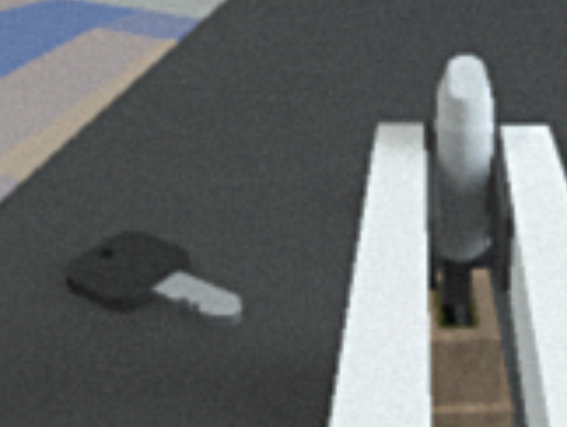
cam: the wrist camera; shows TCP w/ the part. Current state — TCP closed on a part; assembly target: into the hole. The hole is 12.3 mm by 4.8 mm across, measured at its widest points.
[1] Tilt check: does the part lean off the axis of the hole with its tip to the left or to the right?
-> left
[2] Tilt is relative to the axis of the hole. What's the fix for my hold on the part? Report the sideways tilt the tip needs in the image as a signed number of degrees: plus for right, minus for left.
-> 2.2°
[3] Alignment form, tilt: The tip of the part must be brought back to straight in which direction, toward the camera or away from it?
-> The tip must be brought back 13.4° toward the camera.
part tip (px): (455, 278)
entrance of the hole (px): (455, 303)
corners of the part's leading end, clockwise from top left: (440, 252), (467, 252), (469, 306), (441, 306)
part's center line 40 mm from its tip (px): (466, 87)
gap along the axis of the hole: 5 mm
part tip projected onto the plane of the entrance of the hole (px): (455, 303)
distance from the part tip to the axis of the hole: 0 mm
